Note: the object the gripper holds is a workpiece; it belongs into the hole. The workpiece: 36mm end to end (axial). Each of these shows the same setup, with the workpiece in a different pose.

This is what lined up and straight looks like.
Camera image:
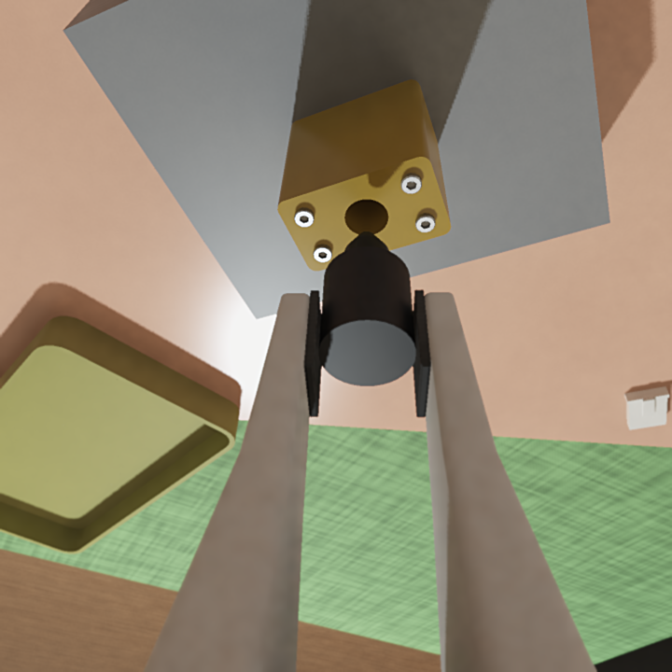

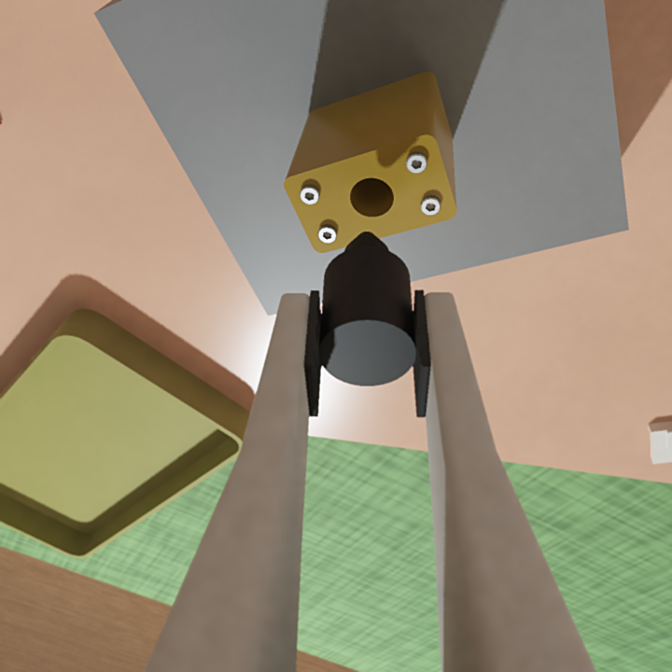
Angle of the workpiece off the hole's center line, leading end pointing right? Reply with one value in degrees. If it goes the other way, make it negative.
-5

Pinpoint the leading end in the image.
[366, 238]

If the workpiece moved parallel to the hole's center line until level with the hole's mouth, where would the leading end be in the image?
[370, 213]

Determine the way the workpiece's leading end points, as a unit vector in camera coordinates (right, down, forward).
[0.03, -0.71, 0.70]

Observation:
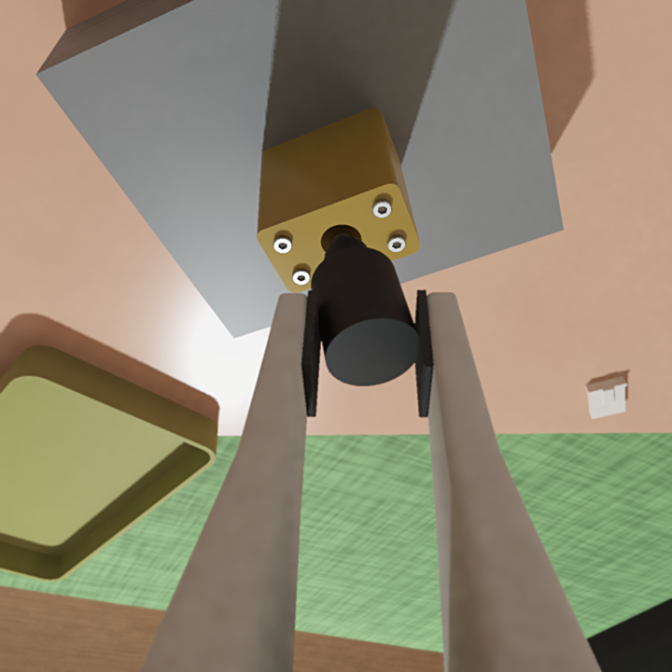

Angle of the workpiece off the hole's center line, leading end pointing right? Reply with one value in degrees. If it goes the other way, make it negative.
-6

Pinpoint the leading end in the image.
[342, 240]

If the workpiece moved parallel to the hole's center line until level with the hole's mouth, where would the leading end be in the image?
[339, 210]

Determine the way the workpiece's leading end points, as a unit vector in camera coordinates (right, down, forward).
[-0.16, -0.69, 0.70]

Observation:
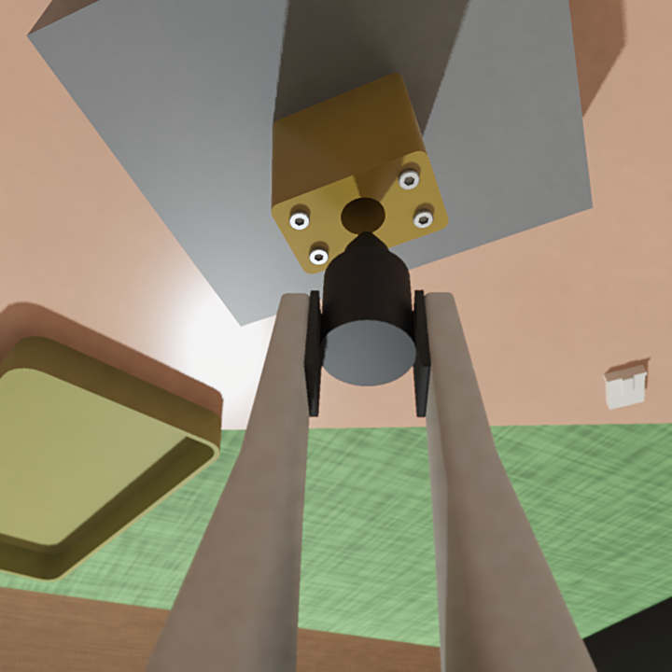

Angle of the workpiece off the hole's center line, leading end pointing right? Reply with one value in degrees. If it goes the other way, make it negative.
5

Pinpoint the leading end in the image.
[366, 238]

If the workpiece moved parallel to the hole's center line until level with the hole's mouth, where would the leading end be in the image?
[364, 225]

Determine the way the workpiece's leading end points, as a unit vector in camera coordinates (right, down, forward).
[0.03, -0.71, 0.70]

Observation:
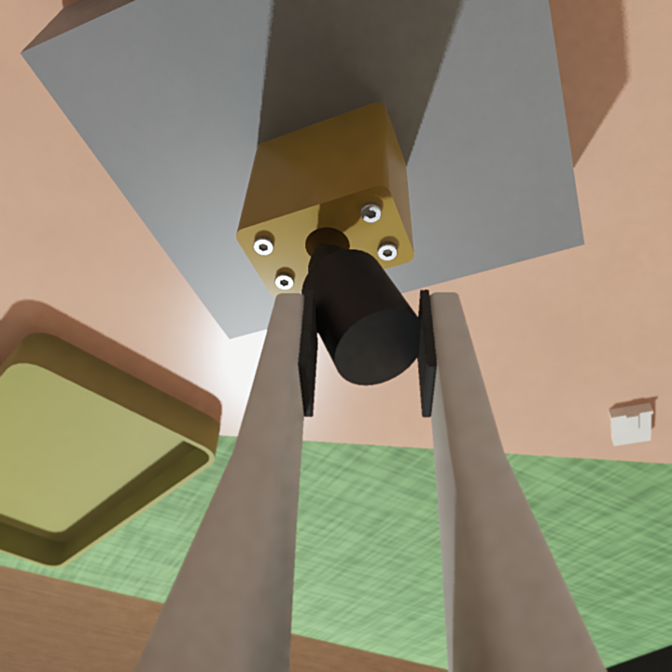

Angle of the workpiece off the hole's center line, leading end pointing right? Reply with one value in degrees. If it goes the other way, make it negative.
-20

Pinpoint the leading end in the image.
[321, 251]

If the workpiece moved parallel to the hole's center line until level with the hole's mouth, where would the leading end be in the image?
[321, 245]

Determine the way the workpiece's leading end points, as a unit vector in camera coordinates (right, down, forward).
[-0.33, -0.60, 0.73]

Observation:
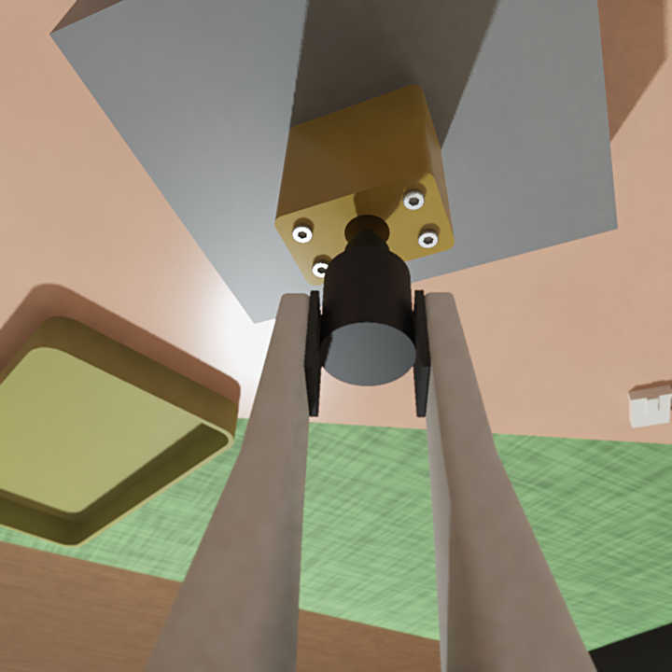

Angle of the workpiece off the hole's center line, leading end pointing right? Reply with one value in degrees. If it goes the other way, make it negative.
0

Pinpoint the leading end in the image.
[367, 235]

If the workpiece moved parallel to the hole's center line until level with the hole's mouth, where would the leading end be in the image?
[367, 232]

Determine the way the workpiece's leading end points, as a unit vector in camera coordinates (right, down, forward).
[0.03, -0.73, 0.68]

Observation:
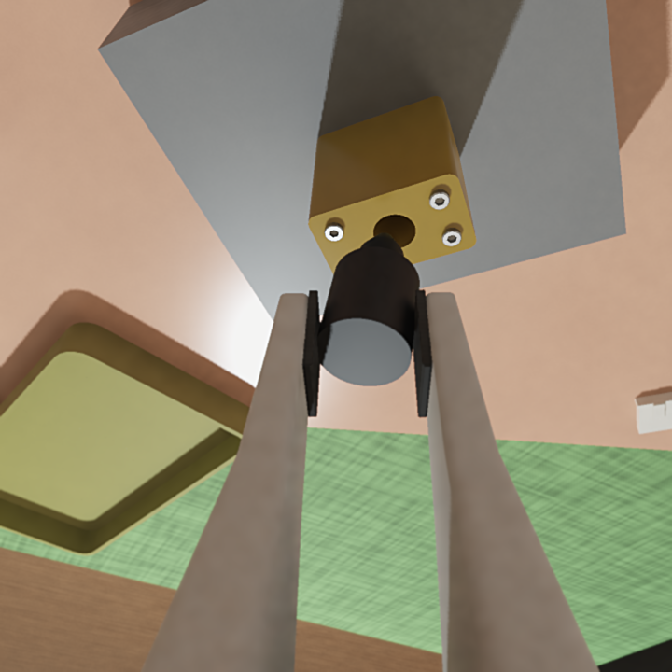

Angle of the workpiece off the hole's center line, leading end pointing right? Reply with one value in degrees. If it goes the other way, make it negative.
8

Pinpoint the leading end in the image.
[384, 240]

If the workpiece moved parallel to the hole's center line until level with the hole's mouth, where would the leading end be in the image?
[383, 215]

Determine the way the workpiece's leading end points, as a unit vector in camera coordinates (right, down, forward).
[0.16, -0.70, 0.70]

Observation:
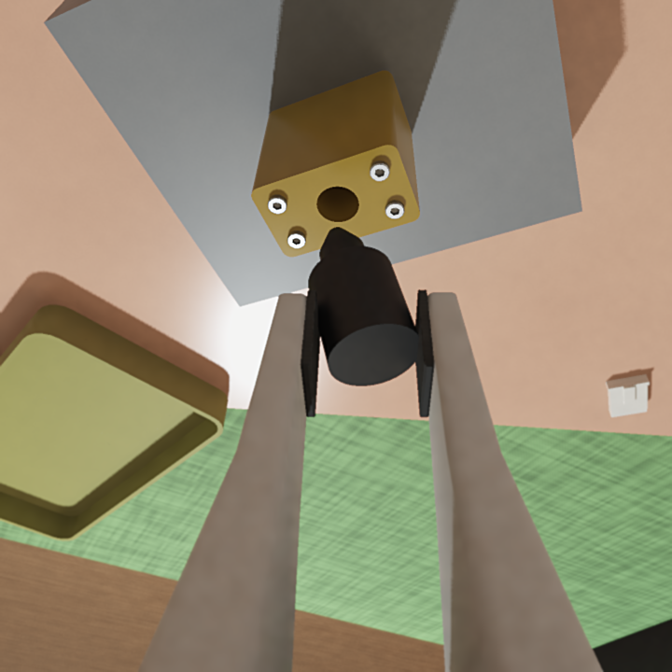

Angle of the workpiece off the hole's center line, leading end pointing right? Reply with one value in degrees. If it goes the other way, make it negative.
-14

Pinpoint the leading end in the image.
[336, 234]

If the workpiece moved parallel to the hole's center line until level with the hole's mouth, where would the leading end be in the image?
[338, 196]

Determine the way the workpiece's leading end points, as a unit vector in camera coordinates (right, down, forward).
[-0.21, -0.74, 0.64]
